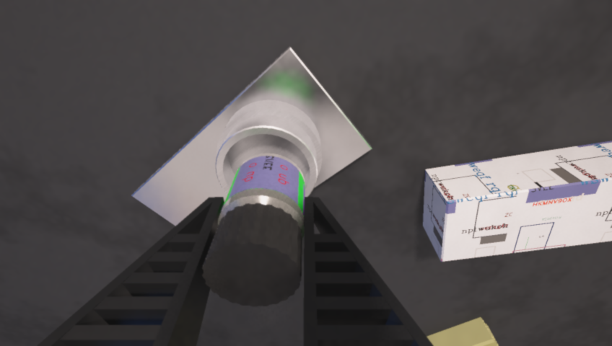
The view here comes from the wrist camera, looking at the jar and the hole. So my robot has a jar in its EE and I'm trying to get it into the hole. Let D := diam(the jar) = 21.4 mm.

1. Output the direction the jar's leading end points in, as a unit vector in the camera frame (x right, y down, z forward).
[0.00, -0.53, 0.85]
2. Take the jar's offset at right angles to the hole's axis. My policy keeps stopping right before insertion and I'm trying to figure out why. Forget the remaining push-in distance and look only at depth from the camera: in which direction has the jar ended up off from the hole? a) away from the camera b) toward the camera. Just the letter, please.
b
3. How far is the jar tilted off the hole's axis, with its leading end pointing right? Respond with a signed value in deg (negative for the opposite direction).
0
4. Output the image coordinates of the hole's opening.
(266, 173)
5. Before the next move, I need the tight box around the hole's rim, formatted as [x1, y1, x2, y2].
[222, 134, 309, 207]
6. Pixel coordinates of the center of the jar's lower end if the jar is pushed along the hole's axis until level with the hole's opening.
(273, 165)
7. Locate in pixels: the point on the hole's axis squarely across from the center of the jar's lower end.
(263, 188)
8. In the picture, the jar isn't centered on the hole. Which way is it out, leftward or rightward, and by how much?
Rightward, 2 mm
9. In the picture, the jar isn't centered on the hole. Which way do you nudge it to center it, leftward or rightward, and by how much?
Leftward, 2 mm
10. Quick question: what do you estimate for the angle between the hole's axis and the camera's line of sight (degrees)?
33°
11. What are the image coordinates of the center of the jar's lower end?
(270, 180)
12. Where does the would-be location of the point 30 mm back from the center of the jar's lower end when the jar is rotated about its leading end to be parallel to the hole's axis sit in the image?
(256, 253)
